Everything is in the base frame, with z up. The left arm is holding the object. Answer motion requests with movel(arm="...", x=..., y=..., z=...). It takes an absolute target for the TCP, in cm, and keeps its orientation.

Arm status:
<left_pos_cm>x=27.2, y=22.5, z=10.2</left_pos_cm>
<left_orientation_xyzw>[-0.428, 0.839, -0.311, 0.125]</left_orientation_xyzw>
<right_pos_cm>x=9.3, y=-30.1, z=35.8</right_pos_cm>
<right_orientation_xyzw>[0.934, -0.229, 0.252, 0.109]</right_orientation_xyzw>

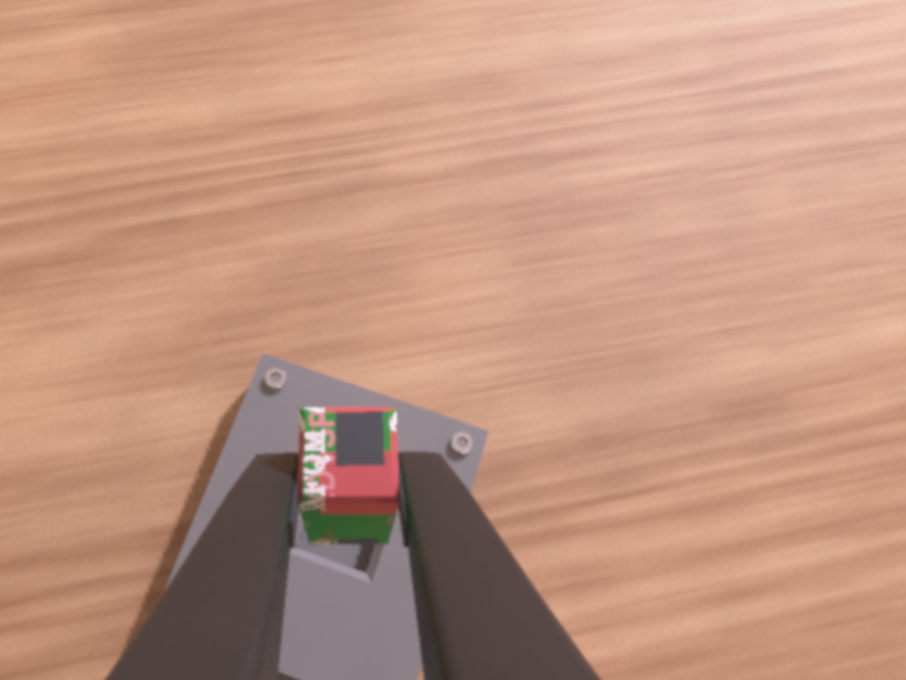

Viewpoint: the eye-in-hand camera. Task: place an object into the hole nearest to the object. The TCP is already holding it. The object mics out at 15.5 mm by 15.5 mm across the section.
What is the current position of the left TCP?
x=27.2, y=22.5, z=10.2
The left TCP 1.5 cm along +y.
movel(arm="left", x=27.2, y=24.0, z=10.2)
